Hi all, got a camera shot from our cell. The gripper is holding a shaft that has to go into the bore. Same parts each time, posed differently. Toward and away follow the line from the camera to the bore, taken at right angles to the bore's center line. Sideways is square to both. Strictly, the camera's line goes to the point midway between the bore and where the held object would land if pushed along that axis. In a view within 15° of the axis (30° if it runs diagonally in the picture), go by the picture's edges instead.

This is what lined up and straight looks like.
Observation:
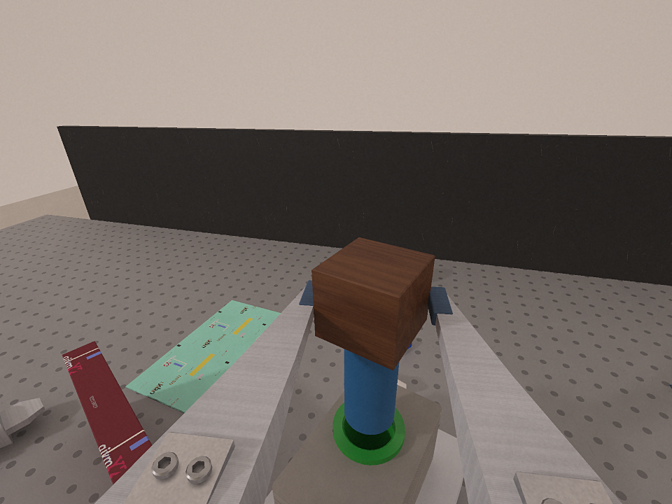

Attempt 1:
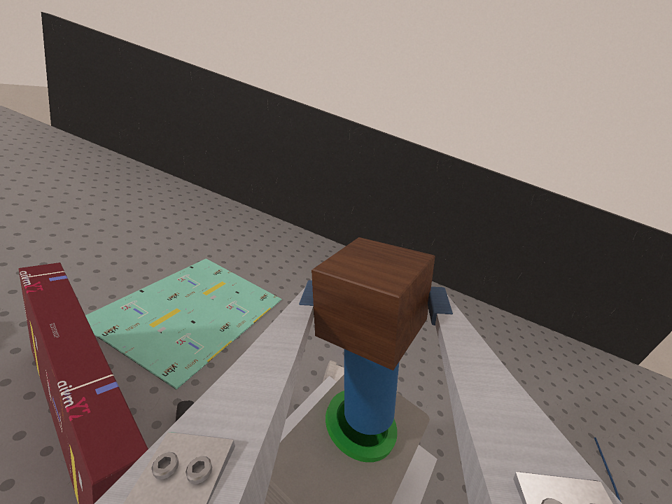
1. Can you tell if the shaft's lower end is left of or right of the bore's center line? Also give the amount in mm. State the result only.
1 mm right
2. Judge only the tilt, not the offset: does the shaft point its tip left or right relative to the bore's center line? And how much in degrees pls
16 degrees right
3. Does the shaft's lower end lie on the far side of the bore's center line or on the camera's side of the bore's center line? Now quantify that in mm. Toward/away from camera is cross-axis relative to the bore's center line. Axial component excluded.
3 mm to the far side
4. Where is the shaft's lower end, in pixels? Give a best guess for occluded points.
(369, 414)

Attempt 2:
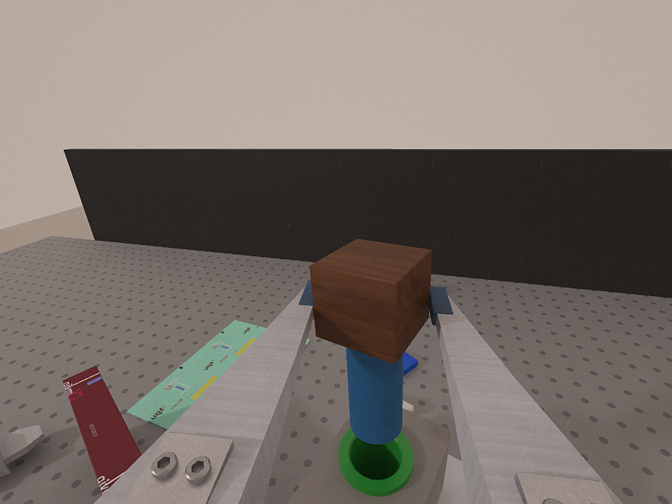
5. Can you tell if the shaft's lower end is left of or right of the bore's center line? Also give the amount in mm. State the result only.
0 mm
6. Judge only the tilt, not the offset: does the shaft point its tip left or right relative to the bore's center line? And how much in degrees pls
2 degrees right
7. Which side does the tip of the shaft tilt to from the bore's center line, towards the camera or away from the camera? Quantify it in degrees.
3 degrees towards
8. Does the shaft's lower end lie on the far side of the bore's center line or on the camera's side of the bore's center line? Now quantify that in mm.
2 mm to the far side
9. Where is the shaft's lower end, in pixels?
(376, 424)
